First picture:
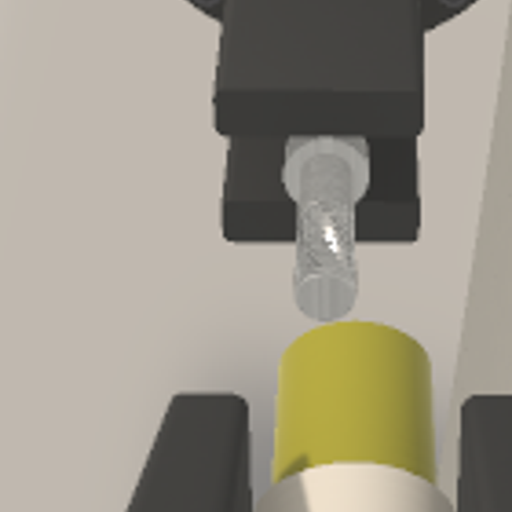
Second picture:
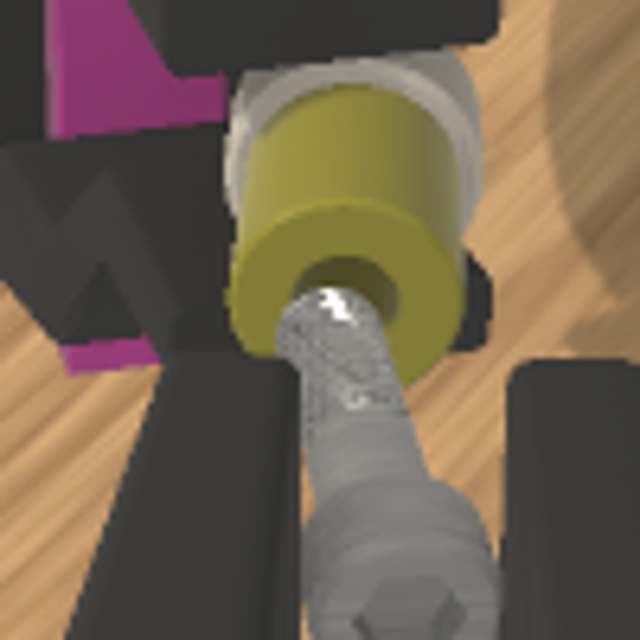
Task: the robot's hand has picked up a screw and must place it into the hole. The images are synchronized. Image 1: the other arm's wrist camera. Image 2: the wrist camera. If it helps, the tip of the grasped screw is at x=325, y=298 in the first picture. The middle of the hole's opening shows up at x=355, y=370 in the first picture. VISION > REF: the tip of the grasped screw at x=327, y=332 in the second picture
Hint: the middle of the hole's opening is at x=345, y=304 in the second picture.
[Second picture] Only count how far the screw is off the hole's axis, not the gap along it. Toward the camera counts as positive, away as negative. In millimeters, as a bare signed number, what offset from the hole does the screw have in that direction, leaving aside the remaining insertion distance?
2.8

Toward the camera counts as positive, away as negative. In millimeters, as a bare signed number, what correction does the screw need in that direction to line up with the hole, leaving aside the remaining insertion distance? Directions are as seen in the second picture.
-2.8

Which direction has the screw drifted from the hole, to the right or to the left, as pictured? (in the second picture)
It has drifted to the left.

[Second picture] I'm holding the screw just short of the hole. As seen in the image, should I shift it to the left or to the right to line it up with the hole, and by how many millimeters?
To the right, 0.9 mm

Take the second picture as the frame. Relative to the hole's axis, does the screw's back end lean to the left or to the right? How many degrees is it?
10° right

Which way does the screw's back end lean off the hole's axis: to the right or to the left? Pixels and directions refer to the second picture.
right

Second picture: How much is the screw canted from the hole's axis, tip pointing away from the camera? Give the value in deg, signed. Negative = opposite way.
1

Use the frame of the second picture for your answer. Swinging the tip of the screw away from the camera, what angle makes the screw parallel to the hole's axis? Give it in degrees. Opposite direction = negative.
-1

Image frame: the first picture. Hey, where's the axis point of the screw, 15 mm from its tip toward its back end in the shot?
x=326, y=214

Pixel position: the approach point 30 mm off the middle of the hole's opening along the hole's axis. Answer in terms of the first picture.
x=356, y=160

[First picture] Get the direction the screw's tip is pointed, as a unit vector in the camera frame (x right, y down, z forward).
[0.00, 0.40, -0.92]

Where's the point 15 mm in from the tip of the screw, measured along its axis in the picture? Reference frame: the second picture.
x=367, y=471

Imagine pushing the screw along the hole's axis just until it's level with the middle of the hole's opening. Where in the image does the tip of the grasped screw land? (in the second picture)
x=333, y=261

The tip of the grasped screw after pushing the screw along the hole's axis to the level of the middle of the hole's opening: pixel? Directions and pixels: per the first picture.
x=323, y=364

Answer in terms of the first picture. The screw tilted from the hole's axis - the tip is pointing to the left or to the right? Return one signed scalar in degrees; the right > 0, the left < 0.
1
